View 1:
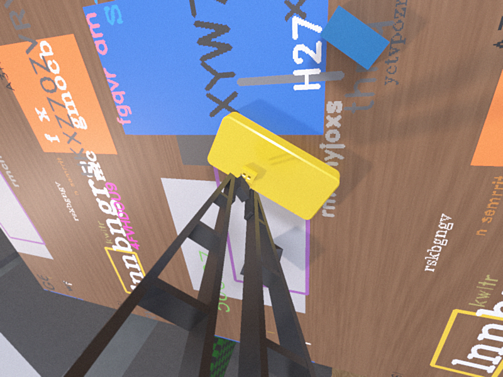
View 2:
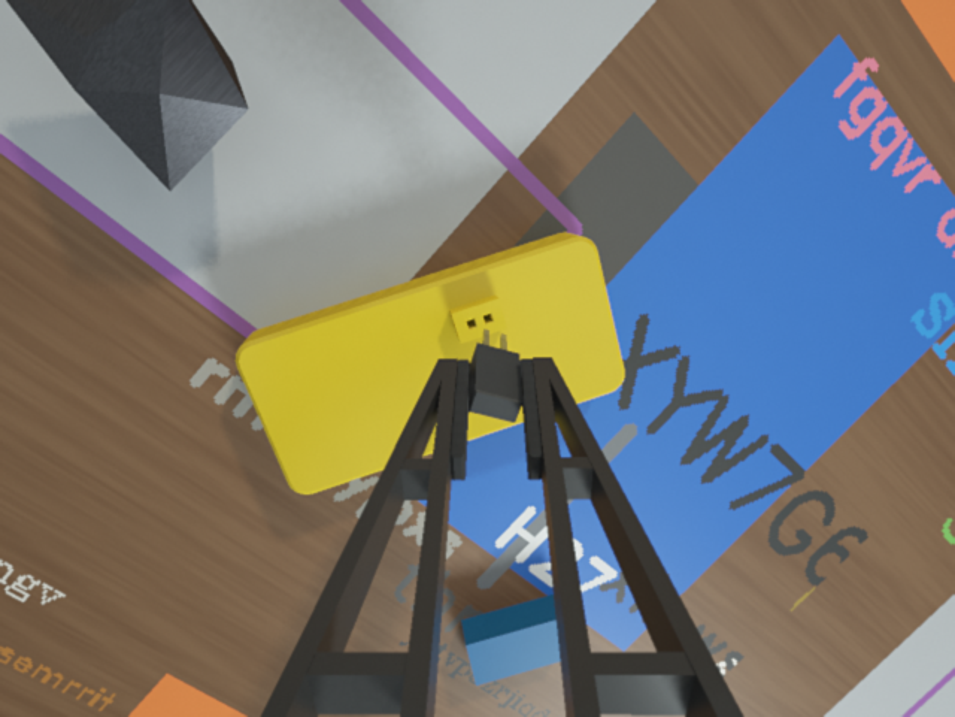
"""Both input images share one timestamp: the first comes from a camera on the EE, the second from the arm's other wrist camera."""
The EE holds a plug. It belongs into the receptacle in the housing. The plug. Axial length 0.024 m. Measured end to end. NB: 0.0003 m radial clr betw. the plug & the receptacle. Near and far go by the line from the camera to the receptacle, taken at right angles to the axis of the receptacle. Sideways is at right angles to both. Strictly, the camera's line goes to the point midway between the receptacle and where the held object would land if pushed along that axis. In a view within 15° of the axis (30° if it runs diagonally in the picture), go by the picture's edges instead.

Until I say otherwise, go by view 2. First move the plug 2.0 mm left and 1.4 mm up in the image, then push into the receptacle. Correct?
Not yet. Tilt the plug's tail end 10 degrees right and 15 degrees up in the image, pivoting on its tip. Roll it 31 degrees counterclockwise, as seen from its tail end. Then make that move, and push it straight in.
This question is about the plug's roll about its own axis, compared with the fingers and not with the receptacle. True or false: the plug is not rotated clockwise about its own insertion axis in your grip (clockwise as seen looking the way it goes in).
False
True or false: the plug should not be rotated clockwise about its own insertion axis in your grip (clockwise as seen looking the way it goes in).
True
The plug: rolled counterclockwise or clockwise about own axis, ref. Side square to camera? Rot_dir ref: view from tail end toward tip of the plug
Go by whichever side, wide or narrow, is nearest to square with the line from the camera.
Clockwise
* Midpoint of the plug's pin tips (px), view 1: [242, 176]
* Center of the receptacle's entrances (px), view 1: [246, 176]
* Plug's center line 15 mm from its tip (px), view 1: [241, 187]
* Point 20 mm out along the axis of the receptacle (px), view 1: [235, 192]
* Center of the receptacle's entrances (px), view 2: [479, 321]
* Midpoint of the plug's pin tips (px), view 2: [494, 334]
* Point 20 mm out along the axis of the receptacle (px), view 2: [498, 346]
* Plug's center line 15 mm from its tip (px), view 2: [495, 376]
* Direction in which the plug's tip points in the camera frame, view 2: [0.02, -0.52, 0.85]
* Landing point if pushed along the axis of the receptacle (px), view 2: [489, 327]
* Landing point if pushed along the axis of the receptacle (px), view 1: [245, 172]
